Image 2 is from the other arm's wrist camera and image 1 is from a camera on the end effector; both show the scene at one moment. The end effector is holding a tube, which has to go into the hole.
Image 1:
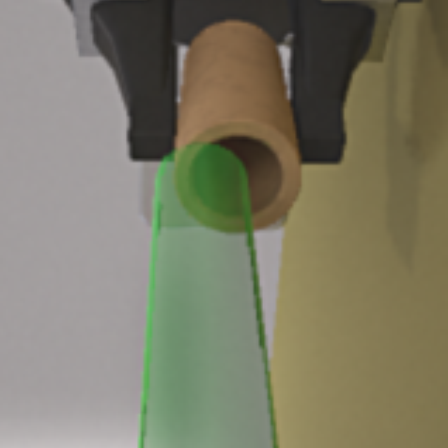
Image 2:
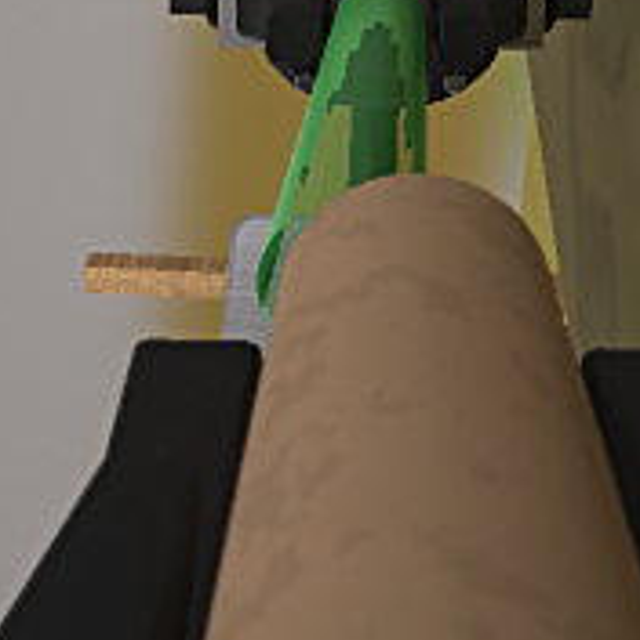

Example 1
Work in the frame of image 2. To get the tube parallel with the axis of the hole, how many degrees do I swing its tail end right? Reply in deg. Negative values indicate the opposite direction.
-1

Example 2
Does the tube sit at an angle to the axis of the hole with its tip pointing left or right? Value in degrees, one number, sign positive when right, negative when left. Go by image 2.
-1

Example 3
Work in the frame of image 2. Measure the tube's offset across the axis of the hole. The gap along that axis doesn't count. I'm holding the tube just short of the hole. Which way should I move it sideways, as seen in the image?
Right.

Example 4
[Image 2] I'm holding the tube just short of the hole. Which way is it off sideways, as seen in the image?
Left.

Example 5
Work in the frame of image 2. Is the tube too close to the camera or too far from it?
Too far
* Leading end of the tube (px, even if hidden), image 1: [201, 182]
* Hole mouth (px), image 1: [237, 179]
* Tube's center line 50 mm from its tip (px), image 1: [206, 363]
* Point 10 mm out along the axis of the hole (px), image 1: [239, 206]
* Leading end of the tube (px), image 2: [342, 291]
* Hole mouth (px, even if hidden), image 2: [416, 299]
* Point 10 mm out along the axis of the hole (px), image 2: [413, 250]
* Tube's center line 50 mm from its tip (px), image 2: [367, 117]
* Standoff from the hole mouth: 6 mm
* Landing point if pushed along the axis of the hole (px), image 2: [339, 322]
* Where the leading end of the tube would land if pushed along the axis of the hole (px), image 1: [201, 167]

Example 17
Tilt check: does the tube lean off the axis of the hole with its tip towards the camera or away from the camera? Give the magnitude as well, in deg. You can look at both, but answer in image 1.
Towards, 1°

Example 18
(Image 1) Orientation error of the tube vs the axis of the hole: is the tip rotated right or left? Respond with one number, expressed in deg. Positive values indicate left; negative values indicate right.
1
